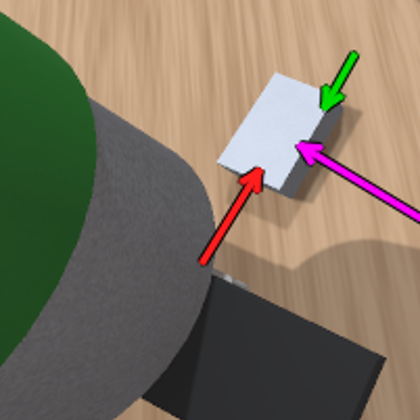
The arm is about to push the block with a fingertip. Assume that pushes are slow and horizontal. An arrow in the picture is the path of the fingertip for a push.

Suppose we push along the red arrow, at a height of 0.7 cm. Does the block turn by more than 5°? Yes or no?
No
